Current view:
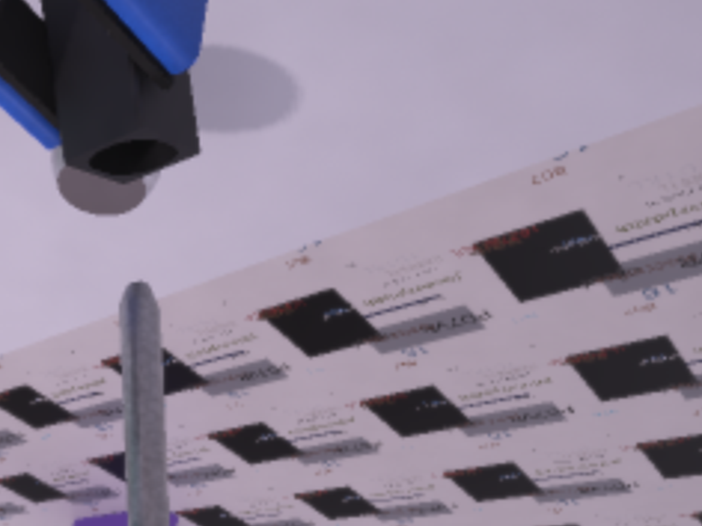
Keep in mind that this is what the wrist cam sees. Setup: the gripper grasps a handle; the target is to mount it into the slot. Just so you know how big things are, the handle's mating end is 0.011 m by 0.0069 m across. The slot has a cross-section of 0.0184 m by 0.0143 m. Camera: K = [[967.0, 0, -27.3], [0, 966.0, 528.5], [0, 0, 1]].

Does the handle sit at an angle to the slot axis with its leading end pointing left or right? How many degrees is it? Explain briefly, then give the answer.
Leading end at (138, 288)
30 mm back along its center line: (145, 446)
If it were straight, that would be at (161, 447)
The difference has a component of 15.4 px left
At about 5.55 px/mm, that's 15.4 / 5.55 = 2.8 mm
Its back end leans asin(2.8 / 30) = 5° that way, so its leading end points right
So: right, 5°
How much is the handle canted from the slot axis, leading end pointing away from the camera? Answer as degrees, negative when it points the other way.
9
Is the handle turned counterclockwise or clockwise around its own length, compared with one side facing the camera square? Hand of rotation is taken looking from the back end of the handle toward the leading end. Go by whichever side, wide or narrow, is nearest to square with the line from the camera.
counterclockwise
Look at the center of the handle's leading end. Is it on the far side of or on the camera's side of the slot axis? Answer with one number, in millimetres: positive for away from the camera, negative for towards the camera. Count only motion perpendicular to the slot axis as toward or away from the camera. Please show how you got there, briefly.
Leading end at (138, 288), slot at (133, 158)
Gap along the axis ≈ 23.8 mm
Pushed straight in, it lands at (120, 161)
Its miss has a component of 1.1 px away from the camera
Scale that way ≈ 1.9 px/mm
Offset = 1.1 / 1.9 = 0.6 mm
So: 0.6
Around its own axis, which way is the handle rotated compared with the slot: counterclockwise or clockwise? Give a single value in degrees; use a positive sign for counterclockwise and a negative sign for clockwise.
-22
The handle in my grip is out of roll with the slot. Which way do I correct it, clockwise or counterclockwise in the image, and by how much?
Counterclockwise, by 22°.
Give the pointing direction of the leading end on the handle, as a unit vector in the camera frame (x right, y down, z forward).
[-0.02, -0.99, 0.13]
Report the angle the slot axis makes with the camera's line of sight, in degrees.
71°
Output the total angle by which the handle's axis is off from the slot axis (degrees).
10°
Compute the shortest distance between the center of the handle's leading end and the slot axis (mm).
2.4 mm
